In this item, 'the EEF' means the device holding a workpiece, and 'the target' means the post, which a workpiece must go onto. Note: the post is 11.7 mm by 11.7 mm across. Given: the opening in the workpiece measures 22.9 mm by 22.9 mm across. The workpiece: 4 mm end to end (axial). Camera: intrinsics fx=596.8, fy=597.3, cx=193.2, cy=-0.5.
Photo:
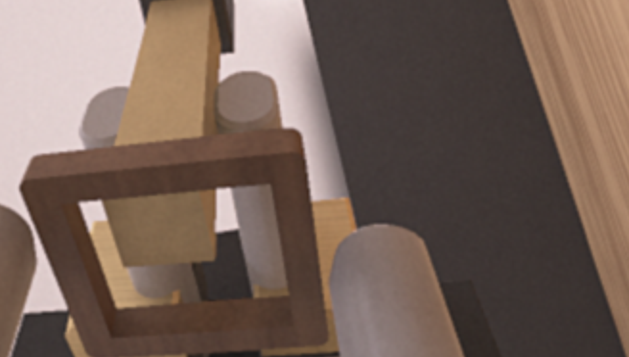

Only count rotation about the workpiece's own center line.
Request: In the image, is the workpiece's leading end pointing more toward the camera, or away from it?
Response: Away
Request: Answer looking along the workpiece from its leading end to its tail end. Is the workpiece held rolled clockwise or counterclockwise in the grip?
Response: Clockwise
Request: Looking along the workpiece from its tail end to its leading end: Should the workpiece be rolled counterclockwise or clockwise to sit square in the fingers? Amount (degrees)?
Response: 12.3° clockwise
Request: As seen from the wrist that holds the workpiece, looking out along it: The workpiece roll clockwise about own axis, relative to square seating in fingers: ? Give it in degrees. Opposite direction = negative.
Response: -12.3
